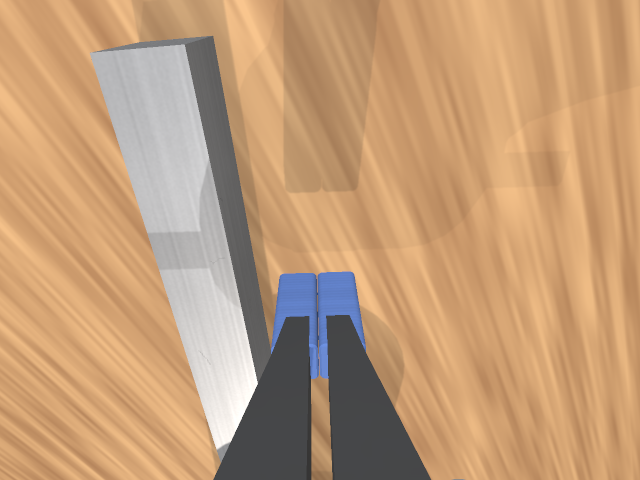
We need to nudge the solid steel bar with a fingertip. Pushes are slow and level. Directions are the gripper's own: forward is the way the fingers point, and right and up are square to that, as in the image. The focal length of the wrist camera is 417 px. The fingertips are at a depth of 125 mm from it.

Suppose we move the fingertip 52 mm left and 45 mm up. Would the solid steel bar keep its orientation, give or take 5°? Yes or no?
No
